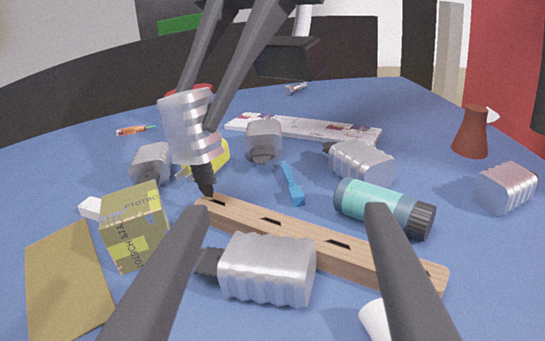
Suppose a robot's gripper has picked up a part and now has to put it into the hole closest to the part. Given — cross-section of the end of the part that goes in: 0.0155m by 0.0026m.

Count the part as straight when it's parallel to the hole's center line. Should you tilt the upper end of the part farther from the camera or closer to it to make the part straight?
closer
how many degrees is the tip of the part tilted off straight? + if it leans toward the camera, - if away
+8°
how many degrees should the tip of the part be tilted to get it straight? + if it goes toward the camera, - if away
-8°
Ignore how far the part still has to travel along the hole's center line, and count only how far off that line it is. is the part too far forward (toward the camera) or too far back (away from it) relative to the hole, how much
too far back, 5.7 mm
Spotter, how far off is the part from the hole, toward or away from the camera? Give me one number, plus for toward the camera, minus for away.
-5.7 mm
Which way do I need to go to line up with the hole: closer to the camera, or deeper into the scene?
Closer to the camera.
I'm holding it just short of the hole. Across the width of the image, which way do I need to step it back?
To the right.
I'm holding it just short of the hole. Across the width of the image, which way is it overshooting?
To the left.
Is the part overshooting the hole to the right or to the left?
left
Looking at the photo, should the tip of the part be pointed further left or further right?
It should be pointed further left.
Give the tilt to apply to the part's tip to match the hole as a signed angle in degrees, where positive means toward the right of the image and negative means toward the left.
-3°
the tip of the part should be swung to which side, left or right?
left
